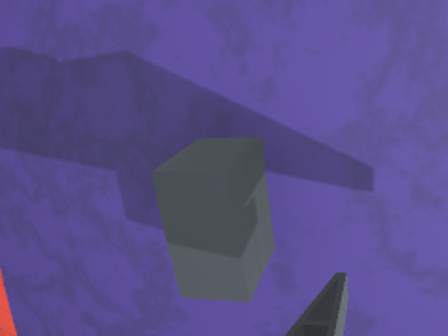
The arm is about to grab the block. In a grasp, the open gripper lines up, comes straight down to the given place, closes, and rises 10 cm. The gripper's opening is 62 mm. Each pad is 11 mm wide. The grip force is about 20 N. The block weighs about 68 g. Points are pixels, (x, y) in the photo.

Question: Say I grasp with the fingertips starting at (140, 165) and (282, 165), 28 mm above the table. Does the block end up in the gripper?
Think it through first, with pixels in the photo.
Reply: Way in: clear.
The fingers overlap it by 16 mm from their tips.
Width at the pads: 30 mm
Once gripped, the pads press on it head-on.
Weight: about 68 g
Center of mass: (220, 215), 25 mm horizontally from the middle of where it's gripped
The pads can hold that.
Answer: Yes
